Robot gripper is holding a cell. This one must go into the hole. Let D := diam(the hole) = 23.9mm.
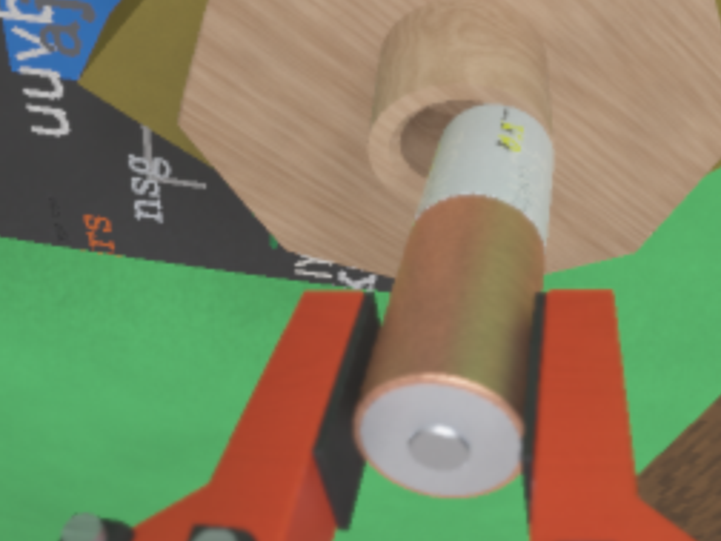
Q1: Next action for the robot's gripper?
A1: Swing the cell's rear end 7° right and 18° farther from the camera, pivoting on its leading end. Shift the cell 7 mm left and 7 mm farther from the camera. Then push it straight in.
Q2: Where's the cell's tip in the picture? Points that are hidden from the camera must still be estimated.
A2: (496, 156)
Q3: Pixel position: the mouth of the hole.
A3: (460, 153)
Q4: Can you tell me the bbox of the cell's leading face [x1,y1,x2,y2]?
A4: [439, 103, 553, 205]
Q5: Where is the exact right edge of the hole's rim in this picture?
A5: (522, 153)
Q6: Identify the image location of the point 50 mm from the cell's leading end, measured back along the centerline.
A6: (460, 334)
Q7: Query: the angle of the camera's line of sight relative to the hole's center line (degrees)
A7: 46°
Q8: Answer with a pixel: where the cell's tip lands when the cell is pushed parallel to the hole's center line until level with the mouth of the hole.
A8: (495, 126)
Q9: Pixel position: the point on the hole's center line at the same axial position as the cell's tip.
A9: (460, 182)
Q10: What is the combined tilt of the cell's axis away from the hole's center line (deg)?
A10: 19°
